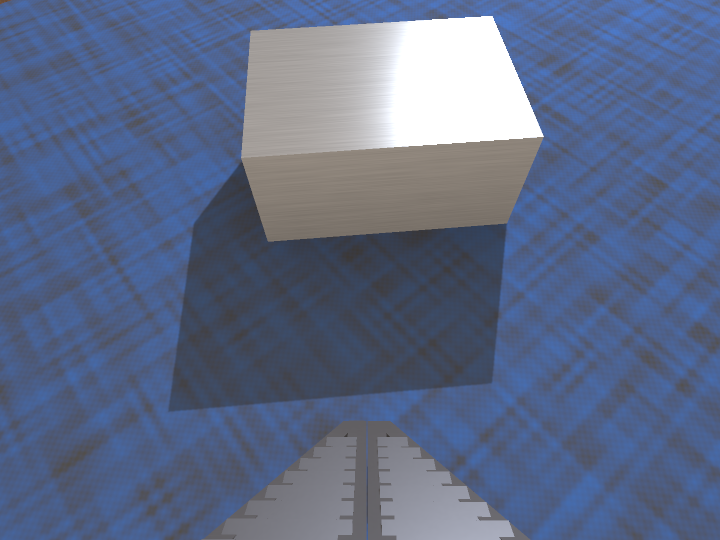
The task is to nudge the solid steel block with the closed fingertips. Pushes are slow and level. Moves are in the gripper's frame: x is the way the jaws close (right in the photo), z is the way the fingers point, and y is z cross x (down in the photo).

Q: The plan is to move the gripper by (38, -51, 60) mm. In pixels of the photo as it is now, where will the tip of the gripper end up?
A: (503, 139)

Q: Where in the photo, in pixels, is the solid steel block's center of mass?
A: (380, 128)

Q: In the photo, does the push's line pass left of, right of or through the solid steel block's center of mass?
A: Right of it

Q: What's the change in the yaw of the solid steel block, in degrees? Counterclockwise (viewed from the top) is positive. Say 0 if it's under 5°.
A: 26

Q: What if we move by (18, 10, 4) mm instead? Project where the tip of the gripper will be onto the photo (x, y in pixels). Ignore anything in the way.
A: (458, 466)

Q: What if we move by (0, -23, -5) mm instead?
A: (366, 336)
